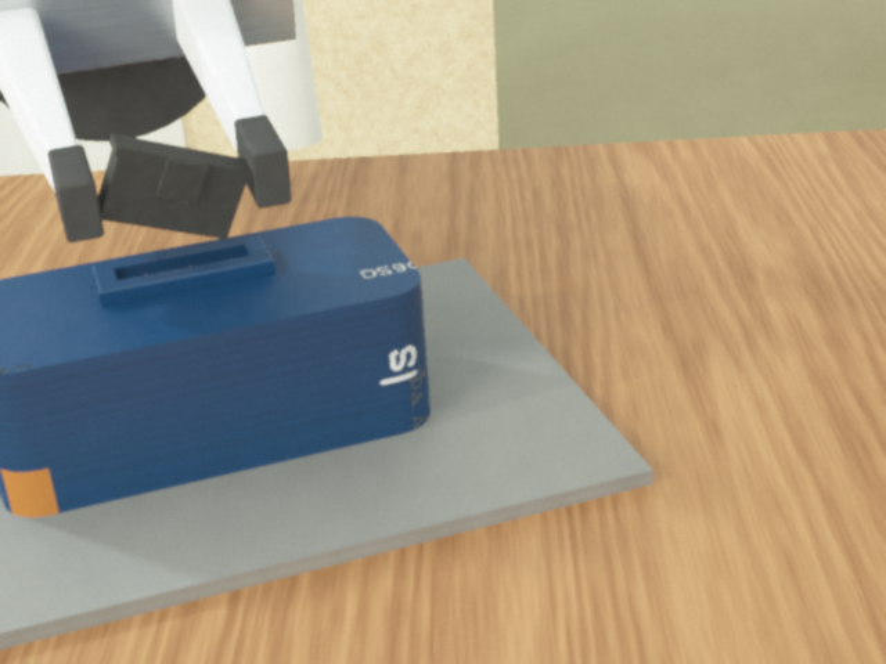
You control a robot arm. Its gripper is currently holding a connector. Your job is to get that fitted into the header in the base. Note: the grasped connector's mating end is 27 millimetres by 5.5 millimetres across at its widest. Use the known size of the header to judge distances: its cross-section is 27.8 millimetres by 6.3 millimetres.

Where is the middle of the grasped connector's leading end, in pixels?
(161, 223)
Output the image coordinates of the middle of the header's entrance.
(182, 262)
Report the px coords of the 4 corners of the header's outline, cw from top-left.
(113, 268), (244, 244), (250, 255), (117, 280)
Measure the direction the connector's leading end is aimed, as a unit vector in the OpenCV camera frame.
[-0.37, 0.82, 0.44]
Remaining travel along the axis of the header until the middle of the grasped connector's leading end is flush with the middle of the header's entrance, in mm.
9 mm
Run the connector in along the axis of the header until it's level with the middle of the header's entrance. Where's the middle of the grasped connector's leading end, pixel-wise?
(168, 262)
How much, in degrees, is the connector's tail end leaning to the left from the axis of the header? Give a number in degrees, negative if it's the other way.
-23.8
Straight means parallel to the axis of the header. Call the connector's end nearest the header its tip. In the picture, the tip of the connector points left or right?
left
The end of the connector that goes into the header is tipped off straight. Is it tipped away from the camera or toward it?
away
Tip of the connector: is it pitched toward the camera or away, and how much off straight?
Away, 6.6°
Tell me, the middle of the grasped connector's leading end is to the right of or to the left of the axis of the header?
left
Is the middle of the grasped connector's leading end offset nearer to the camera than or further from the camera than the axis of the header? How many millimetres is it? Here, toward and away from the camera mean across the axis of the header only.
further, 1 mm
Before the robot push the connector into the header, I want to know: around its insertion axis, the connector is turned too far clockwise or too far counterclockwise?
Too far counterclockwise
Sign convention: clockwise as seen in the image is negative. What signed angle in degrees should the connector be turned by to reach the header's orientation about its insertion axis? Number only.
-4.1
